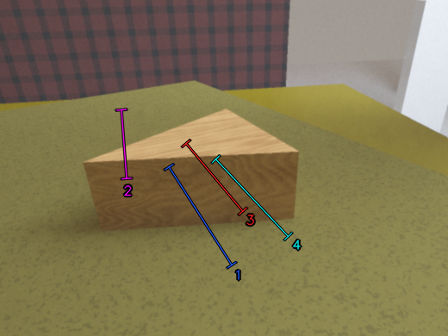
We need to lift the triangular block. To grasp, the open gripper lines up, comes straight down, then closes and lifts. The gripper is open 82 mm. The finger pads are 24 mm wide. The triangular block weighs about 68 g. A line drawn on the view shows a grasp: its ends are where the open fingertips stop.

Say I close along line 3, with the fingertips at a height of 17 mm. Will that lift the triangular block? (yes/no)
yes
